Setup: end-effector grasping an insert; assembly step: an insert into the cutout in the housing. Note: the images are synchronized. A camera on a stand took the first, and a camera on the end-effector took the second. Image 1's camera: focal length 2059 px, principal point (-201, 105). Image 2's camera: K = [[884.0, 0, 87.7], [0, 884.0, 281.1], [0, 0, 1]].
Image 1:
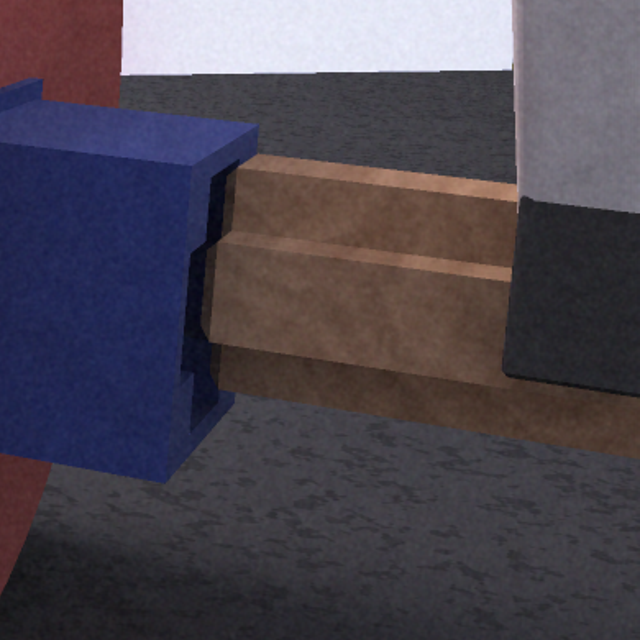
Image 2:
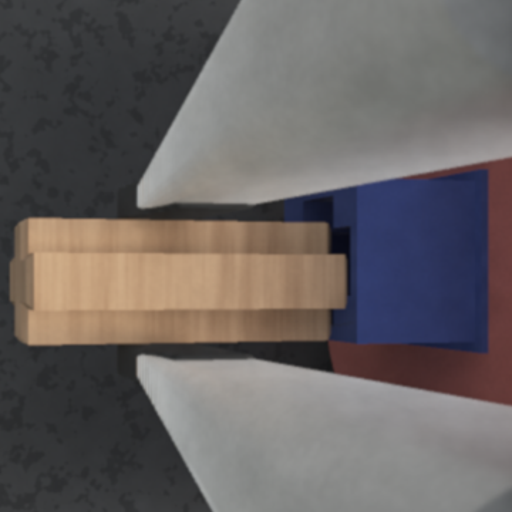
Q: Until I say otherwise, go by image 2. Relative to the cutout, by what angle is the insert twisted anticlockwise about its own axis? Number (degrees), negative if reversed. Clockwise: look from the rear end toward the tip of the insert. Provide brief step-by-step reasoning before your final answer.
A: Across its tip, its midline runs from (321, 230) to (321, 332)
Matched to the cutout, that would run from (321, 230) to (321, 332)
So it's rolled about 0°
=> 0
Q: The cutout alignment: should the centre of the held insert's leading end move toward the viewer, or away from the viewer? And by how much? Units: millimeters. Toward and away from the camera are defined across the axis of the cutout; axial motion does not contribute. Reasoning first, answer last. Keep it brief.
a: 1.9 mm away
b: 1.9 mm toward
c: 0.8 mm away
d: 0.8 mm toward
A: Image 2: tip at (321, 281), cutout at (317, 262)
Image 1: tip at (226, 268), cutout at (214, 293)
Let g be the gap along the axis, d the offset away from image 2's camera, and s the offset downward in image 2
s ≈ 3.8 mm
In image 2 it looks -0.8 mm out along the axis: 0.89 g + 0.46 d - 0.01 s = -0.8
In image 1 it looks -2.7 mm across the axis (down is positive): 0.98 d - 0.22 s = -2.7
Solving: g = 0.1 mm, d = -1.9 mm
=> a
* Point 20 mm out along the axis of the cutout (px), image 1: (423, 324)
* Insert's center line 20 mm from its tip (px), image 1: (432, 297)
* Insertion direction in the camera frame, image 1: [-0.91, -0.11, 0.39]
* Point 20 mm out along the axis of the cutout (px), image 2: (222, 262)
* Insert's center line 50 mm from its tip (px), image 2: (71, 281)
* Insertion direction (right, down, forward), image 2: [0.97, 0.00, 0.22]
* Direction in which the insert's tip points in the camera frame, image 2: [0.97, 0.00, 0.22]
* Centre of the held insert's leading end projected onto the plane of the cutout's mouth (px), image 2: (322, 281)
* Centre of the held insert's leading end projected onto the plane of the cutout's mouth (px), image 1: (224, 268)
